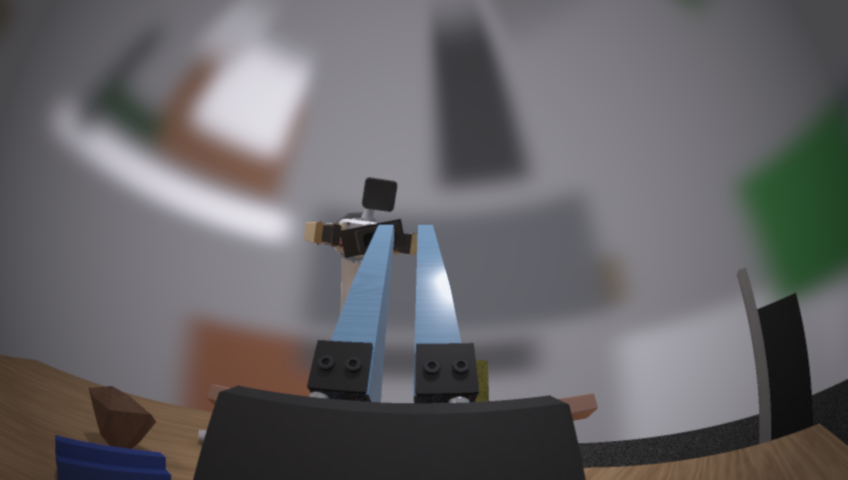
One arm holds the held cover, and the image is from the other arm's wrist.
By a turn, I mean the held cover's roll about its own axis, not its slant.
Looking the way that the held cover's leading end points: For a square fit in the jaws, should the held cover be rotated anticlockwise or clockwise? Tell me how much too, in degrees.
anticlockwise, 18 deg
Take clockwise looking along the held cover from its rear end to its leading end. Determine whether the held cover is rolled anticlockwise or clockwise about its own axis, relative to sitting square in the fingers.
clockwise
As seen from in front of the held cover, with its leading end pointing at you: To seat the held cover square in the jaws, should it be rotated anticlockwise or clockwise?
clockwise
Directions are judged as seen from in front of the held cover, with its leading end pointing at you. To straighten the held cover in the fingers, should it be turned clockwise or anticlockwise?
clockwise
